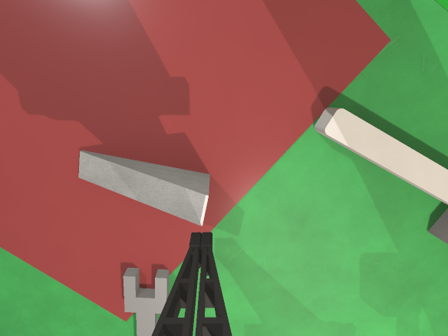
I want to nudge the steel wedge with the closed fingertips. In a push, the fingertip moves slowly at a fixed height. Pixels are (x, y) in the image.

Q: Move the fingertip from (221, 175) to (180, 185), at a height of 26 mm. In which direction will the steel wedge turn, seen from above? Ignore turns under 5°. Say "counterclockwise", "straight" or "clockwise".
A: clockwise
